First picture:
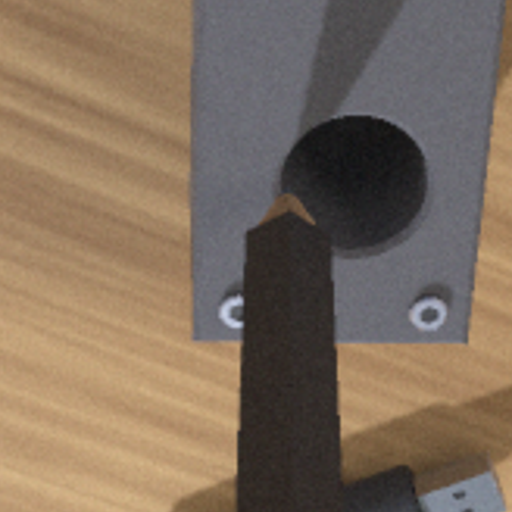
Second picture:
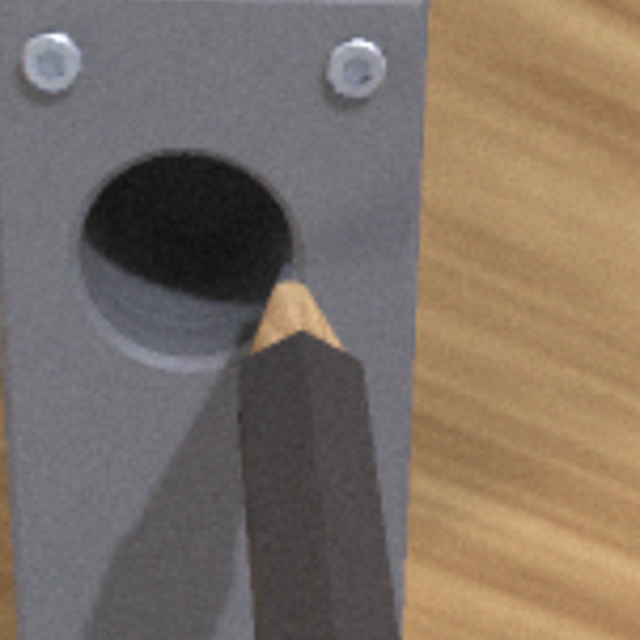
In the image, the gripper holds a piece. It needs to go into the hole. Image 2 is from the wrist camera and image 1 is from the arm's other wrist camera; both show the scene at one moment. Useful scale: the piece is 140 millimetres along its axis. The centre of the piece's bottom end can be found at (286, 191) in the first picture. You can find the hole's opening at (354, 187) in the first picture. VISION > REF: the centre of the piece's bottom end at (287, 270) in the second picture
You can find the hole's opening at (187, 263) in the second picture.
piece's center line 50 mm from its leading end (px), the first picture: (287, 394)
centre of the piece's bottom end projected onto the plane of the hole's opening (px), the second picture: (287, 263)
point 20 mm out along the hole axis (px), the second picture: (181, 378)
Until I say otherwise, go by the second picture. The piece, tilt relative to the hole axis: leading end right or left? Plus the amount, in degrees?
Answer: left, 3°
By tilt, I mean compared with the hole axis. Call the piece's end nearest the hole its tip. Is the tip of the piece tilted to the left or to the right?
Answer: The tip is tilted to the left.
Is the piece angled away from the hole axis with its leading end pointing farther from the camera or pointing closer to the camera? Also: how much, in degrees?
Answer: closer, 5°
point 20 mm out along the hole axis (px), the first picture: (367, 272)
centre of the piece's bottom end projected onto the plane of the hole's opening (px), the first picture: (286, 186)
